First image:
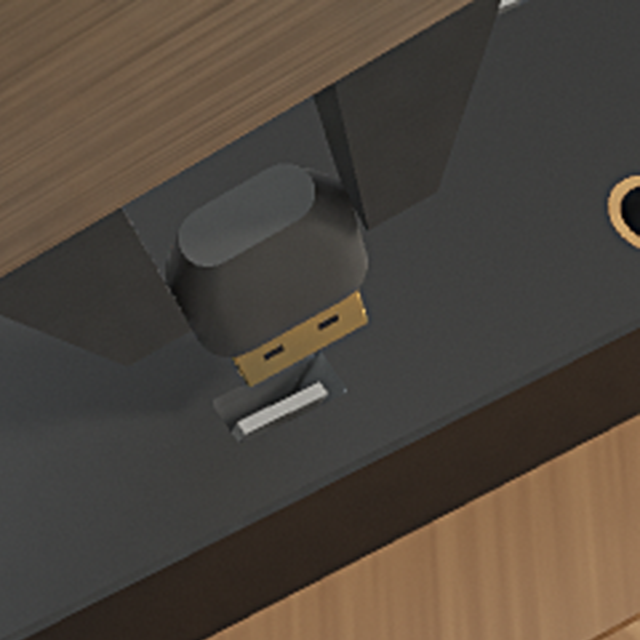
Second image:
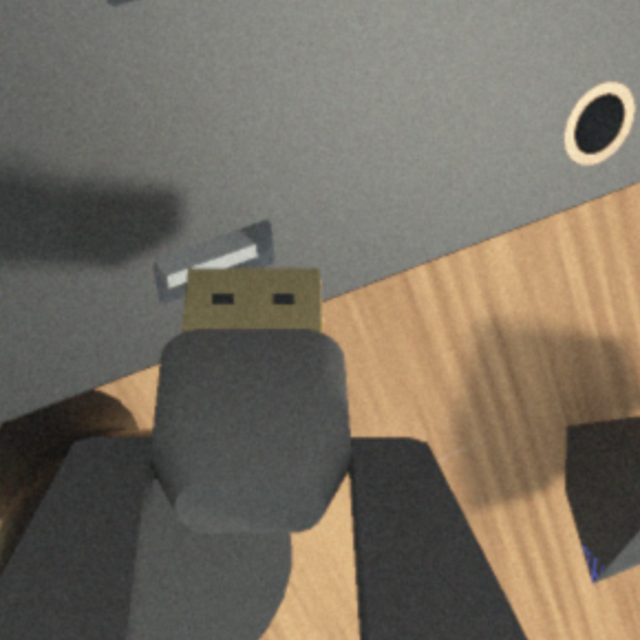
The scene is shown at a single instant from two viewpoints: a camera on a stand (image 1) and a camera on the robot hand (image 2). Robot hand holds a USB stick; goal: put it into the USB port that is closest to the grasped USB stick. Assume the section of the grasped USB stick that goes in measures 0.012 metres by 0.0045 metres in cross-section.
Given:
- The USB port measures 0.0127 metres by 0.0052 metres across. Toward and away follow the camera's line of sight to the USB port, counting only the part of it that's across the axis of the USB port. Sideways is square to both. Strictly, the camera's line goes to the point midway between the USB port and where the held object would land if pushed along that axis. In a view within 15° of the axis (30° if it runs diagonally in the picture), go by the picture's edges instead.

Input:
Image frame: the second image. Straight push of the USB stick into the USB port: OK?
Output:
No. Tilt the USB stick's rear end 22 deg up in the image and 17 deg away from the camera, pivoting on its tip. Turn it 6 deg counterclockwise, as seen from its rear end. Shift the USB stick 0.8 mm down in the image and 1.5 mm away from the camera. Then push it straight in.
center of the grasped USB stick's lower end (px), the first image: [297, 335]
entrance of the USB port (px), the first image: [280, 396]
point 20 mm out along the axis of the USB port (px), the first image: [348, 284]
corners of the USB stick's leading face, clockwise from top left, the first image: [226, 348], [345, 281], [369, 322], [249, 389]
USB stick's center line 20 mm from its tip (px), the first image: [266, 263]
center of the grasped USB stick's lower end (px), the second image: [253, 287]
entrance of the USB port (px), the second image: [215, 261]
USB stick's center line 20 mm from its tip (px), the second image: [251, 416]
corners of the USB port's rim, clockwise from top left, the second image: [151, 259], [270, 218], [275, 263], [159, 305]
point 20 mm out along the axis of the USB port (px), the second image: [316, 361]
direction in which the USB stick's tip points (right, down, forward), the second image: [0.00, -0.62, 0.78]
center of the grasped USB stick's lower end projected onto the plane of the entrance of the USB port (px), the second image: [211, 247]
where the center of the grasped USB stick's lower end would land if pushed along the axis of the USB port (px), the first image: [268, 382]
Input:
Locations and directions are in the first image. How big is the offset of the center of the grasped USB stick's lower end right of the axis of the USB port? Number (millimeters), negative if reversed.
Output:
-1.5
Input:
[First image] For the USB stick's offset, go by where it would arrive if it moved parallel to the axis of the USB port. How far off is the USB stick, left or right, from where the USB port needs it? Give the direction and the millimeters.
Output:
1.5 mm left
